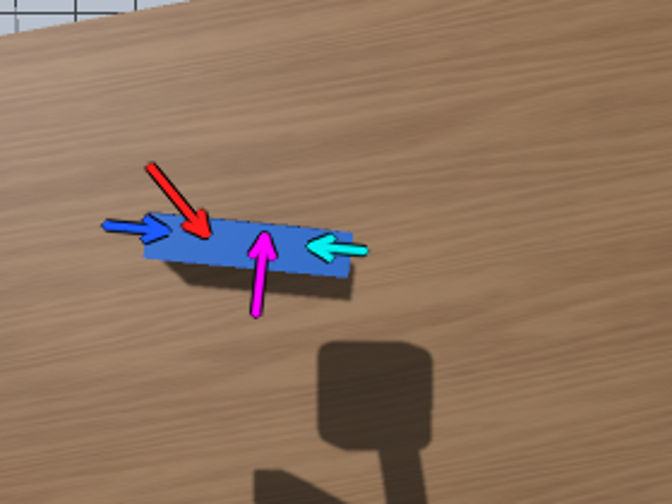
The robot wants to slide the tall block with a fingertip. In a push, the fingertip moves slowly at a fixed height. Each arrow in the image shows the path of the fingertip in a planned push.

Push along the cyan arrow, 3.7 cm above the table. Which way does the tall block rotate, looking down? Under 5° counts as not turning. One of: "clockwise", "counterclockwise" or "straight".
straight
